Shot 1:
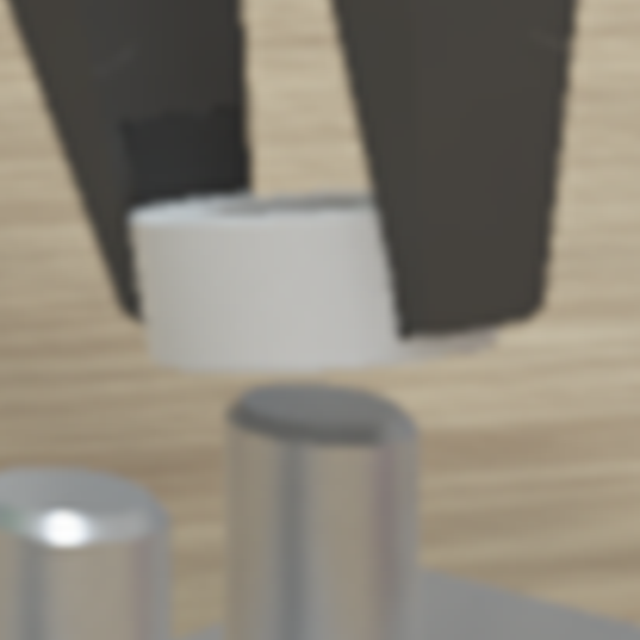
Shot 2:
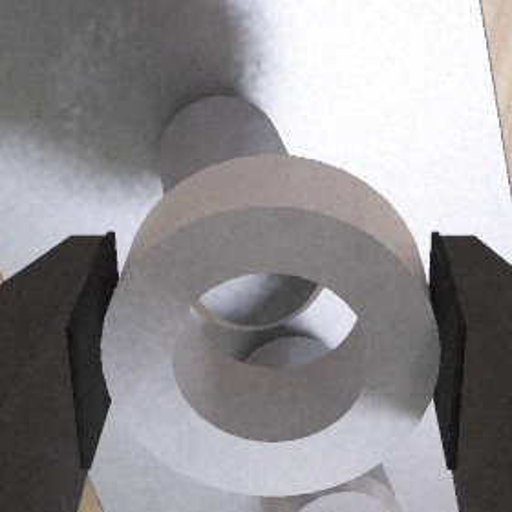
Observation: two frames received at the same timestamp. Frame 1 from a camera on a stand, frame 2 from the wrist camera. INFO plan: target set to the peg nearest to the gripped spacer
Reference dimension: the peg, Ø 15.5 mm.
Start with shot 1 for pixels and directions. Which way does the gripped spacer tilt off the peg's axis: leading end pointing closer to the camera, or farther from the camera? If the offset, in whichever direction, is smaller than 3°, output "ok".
closer
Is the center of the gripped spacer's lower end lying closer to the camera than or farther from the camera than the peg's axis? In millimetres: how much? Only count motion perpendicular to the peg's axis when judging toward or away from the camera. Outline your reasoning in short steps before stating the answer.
Shot 1: leading end at [324, 352], peg at [320, 403]
Shot 2: leading end at [274, 293], peg at [258, 268]
Let g be the gap along the axis, d the offset away from shot 1's camera, and s the offset to the right in shot 1
s ≈ 0.3 mm
In shot 1 it looks 4.0 mm out along the axis: 0.97 g + 0.26 d = 4.0
In shot 2 it looks 2.7 mm out along the axis: 0.48 g - 0.76 d - 0.44 s = 2.7
Solving: g = 4.4 mm, d = -1.0 mm
=> closer, 1.0 mm
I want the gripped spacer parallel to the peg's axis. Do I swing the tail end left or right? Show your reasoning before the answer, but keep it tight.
Leading end at [324, 352]
10 mm back along its center line: [307, 225]
If it were straight, that would be at [324, 227]
The difference has a component of 16.9 px left
At about 12.68 px/mm, that's 16.9 / 12.68 = 1.3 mm
Its tail end leans asin(1.3 / 10) = 7° that way, so its leading end points right
=> right
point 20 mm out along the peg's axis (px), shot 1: [319, 156]
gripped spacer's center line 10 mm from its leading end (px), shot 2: [271, 350]
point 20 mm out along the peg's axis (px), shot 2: [296, 384]
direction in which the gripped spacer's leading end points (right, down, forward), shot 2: [0.00, -0.40, 0.92]
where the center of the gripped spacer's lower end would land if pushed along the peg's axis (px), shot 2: [267, 271]
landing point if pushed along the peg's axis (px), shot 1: [324, 407]
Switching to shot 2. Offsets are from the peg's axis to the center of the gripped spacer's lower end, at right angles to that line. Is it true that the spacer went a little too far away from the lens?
Yes
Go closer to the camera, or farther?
Closer.
